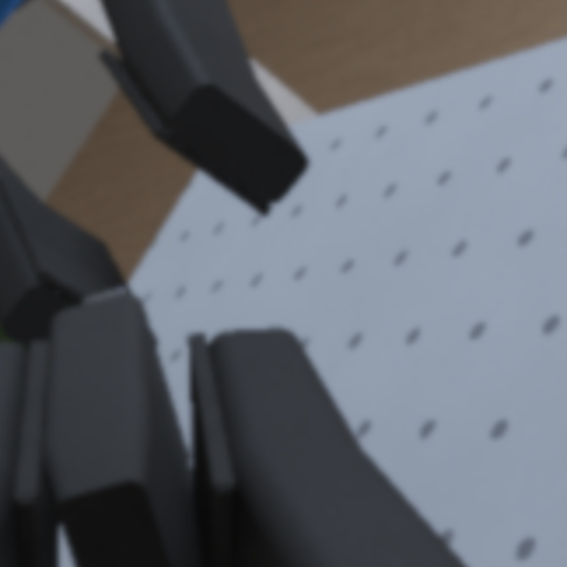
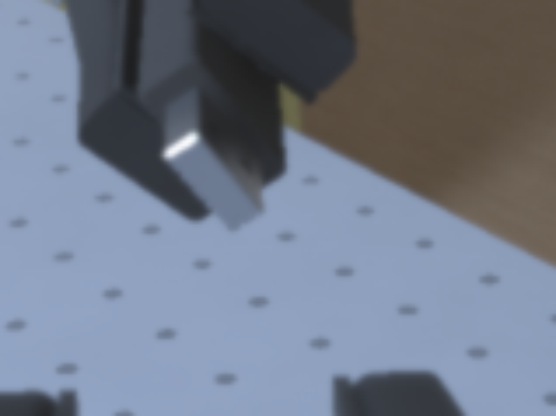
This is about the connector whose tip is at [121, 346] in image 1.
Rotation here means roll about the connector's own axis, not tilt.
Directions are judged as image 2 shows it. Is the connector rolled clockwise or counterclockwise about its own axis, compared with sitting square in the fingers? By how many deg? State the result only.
13.8° clockwise
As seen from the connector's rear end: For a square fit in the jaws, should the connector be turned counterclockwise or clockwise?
Clockwise
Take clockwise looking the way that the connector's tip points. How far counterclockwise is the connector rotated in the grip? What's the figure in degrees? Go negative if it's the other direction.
13.8
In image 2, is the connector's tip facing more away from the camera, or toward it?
Toward
